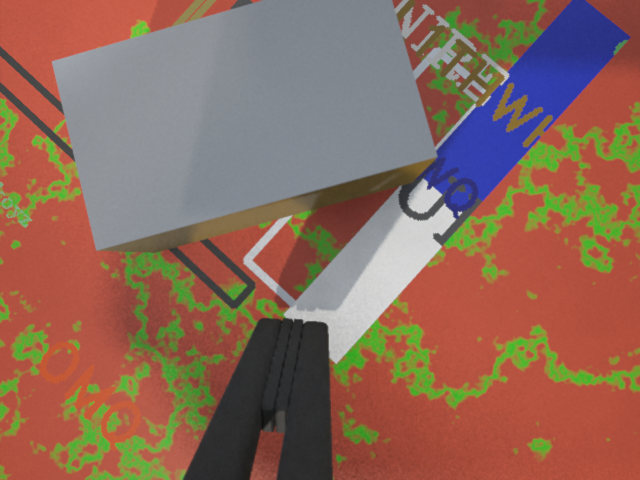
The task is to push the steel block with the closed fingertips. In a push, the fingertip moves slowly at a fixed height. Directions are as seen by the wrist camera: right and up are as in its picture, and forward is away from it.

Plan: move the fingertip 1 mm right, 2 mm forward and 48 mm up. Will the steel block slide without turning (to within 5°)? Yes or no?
No

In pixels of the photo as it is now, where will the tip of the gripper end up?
(296, 141)

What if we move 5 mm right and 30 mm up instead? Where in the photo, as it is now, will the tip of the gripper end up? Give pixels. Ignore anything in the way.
(311, 211)
